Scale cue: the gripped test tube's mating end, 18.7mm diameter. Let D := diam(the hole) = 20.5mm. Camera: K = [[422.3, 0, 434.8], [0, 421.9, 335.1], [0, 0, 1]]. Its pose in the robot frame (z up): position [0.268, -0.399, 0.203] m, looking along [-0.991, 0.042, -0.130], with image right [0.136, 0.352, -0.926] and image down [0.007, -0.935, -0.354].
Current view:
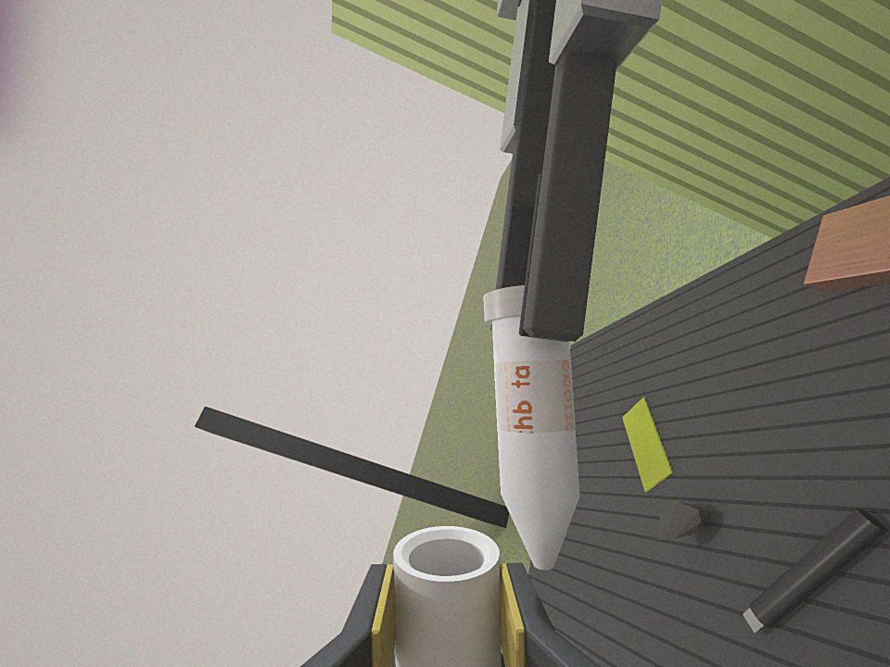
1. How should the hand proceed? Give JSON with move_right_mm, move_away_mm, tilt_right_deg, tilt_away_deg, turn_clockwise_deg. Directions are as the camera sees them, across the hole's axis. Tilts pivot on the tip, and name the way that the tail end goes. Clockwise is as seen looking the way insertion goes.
{"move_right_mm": -24.6, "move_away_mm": 10.4, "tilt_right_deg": 2, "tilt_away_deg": -6, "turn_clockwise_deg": 0}
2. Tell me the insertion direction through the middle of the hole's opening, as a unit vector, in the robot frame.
[0.00, -0.93, -0.37]
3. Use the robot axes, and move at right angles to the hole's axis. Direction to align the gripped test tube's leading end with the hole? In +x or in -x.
-x
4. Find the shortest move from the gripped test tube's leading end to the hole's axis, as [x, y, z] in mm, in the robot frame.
[-16.4, -7.8, 19.6]
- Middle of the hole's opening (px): (446, 550)
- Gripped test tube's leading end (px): (543, 565)
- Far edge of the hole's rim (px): (449, 532)
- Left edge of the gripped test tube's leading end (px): (533, 565)
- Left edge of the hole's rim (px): (409, 548)
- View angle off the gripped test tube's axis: 67 degrees
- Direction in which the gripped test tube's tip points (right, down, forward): [0.04, 0.99, -0.10]
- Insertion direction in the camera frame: [0.02, 1.00, 0.01]
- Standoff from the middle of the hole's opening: 3 mm
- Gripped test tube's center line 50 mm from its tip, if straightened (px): (540, 357)
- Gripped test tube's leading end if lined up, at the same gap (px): (446, 539)
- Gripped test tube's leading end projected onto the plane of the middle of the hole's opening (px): (543, 577)
